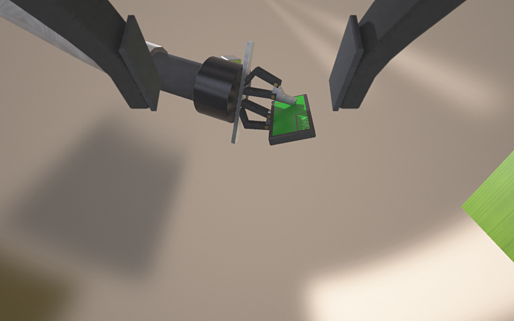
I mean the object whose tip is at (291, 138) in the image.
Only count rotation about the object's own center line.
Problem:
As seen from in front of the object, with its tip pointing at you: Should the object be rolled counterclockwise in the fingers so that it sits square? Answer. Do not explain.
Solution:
no
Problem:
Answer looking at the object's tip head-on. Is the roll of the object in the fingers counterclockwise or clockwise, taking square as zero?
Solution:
counterclockwise
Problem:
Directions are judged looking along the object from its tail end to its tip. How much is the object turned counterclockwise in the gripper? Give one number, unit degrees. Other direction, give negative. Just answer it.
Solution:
-24
